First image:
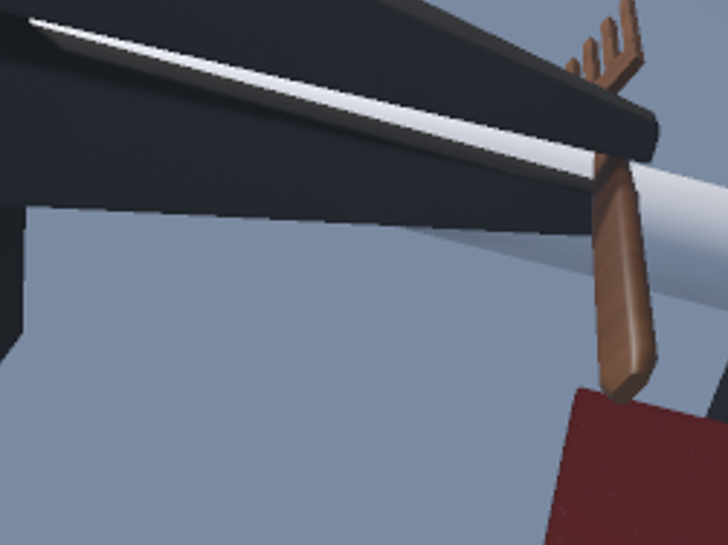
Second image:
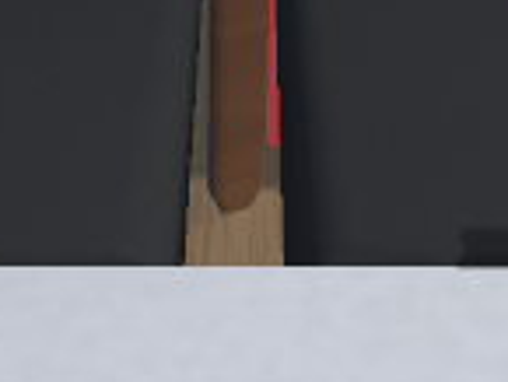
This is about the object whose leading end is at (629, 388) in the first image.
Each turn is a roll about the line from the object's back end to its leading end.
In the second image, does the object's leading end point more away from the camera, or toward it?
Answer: Away

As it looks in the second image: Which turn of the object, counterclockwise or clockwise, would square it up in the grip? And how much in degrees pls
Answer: 26° clockwise
